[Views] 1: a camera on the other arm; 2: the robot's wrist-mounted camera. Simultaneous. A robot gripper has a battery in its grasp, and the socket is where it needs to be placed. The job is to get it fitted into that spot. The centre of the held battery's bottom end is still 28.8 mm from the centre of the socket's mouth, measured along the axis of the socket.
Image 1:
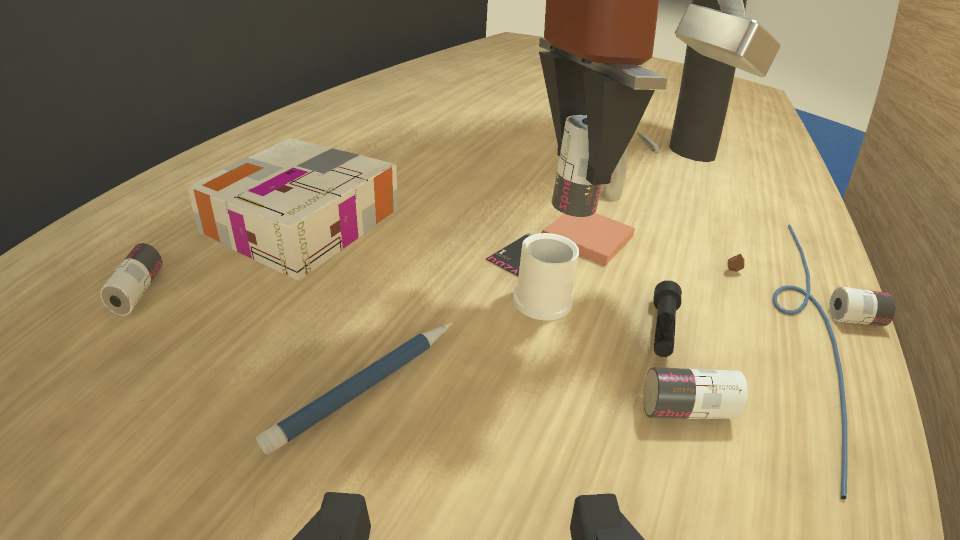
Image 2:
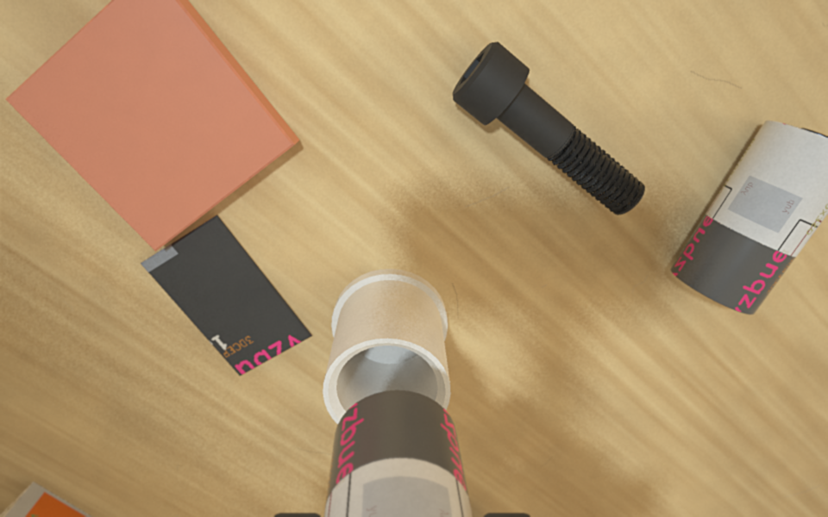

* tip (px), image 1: [573, 205]
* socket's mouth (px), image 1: [550, 248]
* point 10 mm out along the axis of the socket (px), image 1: [552, 233]
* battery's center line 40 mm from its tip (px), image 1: [587, 140]
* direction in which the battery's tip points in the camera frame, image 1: [-0.09, 0.80, 0.59]
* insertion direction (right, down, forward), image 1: [-0.05, 0.82, 0.57]
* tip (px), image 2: [395, 440]
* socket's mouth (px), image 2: [386, 393]
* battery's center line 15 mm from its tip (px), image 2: [397, 494]
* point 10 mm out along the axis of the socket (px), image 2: [385, 418]
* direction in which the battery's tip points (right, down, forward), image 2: [-0.05, -0.36, 0.93]
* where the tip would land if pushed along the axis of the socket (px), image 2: [396, 363]
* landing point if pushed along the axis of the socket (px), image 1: [566, 248]
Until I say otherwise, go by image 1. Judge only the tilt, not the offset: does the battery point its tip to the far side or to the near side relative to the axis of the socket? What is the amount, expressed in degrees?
far side, 0.7°
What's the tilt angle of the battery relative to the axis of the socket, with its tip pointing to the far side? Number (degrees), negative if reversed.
0.7
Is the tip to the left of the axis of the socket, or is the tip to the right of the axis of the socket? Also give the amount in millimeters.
right, 9.5 mm
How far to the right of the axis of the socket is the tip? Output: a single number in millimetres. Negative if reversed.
9.5
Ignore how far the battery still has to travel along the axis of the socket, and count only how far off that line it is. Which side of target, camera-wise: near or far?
Far.
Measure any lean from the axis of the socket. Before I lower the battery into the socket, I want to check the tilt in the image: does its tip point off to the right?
No
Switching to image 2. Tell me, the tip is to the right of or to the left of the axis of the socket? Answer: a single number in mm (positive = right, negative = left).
2.4
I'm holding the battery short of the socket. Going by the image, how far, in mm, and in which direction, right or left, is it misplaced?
2.4 mm, right
